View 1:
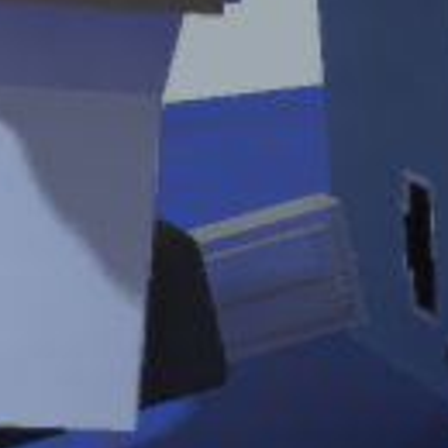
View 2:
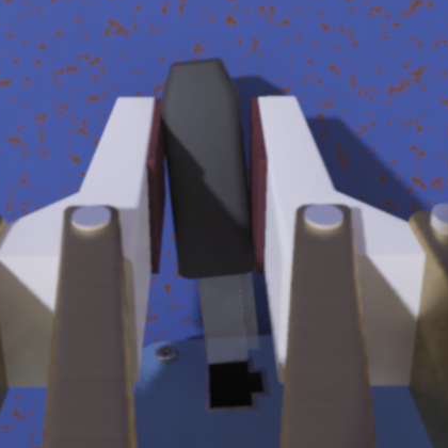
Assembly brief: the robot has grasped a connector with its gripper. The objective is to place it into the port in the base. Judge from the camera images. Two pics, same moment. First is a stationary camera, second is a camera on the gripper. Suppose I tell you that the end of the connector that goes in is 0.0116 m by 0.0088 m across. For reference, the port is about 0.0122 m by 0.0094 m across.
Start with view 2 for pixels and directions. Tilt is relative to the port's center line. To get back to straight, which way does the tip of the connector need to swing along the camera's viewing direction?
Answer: Away from the camera
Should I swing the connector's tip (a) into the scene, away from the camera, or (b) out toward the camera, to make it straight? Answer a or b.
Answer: a
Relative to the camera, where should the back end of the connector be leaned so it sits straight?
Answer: Toward the camera
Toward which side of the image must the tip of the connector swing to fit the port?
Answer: Left
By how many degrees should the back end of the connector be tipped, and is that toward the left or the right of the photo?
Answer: 2.9°, toward the right.
